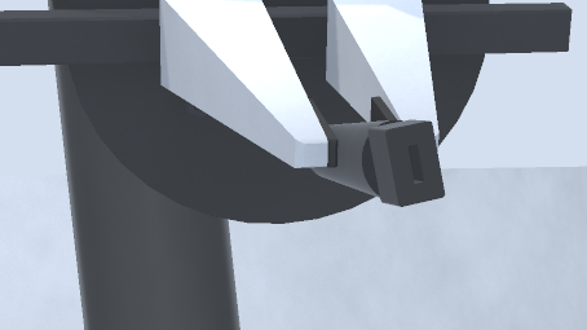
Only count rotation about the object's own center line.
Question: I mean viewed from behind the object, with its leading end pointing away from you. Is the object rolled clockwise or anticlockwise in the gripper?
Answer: clockwise
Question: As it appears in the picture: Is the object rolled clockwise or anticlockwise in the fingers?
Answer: anticlockwise
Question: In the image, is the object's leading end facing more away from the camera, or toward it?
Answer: toward
